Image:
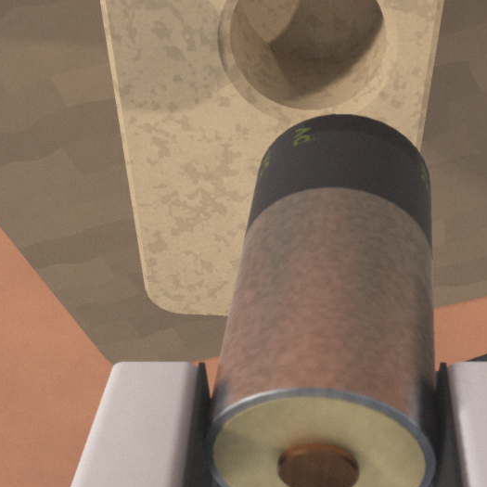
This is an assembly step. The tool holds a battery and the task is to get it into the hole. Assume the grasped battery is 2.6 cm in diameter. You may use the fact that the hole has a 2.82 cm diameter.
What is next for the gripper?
Swing the battery's rear end 3 degrees right, pivoting on its tip. Shift the battery 6.5 mm left and 2.7 mm closer to the camera. Then guide it straight in.
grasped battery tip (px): [343, 188]
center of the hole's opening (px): [307, 46]
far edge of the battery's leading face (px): [340, 253]
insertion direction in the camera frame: [0.02, -0.75, 0.66]
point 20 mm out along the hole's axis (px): [304, 107]
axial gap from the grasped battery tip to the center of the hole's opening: 37.6 mm
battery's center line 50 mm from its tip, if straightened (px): [343, 465]
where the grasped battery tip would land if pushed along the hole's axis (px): [343, 61]
